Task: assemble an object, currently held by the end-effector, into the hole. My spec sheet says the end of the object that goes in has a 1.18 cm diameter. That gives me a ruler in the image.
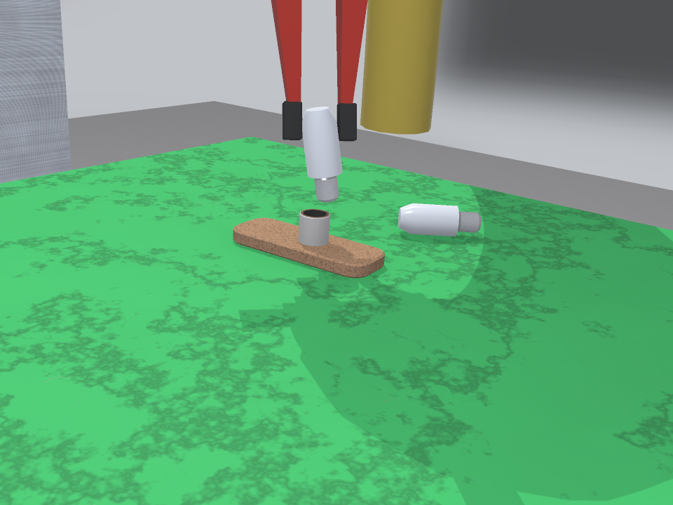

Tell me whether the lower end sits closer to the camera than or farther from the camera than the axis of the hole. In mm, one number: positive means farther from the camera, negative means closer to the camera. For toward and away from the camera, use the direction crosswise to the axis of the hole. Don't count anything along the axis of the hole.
4.0
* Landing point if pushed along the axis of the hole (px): (327, 211)
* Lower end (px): (328, 200)
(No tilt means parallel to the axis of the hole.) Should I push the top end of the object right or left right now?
Right
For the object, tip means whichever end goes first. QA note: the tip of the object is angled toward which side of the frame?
Right
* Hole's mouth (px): (314, 213)
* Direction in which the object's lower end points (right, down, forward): [0.11, 0.93, 0.34]
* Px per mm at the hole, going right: 1.9
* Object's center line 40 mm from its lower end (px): (318, 122)
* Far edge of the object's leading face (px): (328, 197)
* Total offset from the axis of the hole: 7.6 mm
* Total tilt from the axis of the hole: 10 degrees
